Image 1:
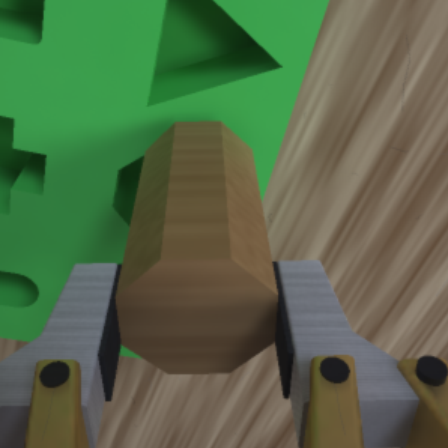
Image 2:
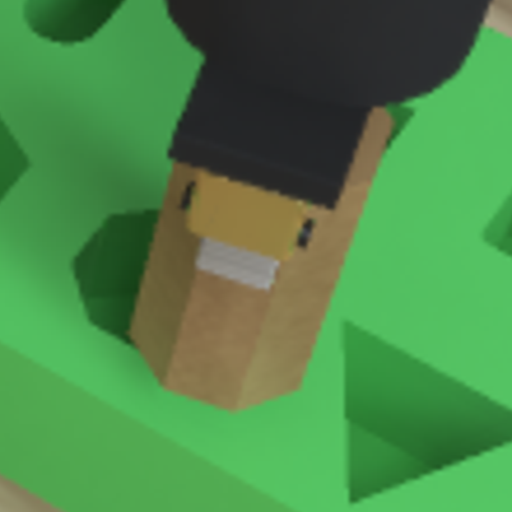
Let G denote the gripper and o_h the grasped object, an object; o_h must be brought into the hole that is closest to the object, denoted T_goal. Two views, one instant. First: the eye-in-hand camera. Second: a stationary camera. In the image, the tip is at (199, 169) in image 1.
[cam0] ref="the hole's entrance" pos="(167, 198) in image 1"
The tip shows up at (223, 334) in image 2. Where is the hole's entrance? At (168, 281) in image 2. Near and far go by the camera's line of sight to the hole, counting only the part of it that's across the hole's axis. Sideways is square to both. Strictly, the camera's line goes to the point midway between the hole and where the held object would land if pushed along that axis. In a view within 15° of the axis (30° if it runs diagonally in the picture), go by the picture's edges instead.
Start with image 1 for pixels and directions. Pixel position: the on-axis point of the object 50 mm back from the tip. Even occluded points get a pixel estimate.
(197, 287)
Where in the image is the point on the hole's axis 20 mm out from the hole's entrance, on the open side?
(162, 237)
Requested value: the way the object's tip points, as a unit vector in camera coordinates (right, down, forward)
[-0.01, -0.50, 0.87]
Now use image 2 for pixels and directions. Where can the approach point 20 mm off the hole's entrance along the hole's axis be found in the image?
(187, 214)
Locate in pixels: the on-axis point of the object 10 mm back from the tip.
(233, 301)
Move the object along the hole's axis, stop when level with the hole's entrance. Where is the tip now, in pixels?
(219, 346)
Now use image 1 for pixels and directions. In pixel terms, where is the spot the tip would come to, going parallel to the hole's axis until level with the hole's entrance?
(199, 162)
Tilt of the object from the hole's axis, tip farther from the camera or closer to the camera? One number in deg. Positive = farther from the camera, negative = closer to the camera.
0
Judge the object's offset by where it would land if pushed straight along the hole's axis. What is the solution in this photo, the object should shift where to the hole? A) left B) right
A
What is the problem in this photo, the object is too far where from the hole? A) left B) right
B
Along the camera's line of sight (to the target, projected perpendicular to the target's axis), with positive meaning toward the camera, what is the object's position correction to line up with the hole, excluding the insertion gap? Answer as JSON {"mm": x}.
{"mm": -13}
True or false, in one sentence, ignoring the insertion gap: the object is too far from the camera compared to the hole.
False, it is not too far from the camera.
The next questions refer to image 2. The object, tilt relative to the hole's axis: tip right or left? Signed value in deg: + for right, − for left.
0
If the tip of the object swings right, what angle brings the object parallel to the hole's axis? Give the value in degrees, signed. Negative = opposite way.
0
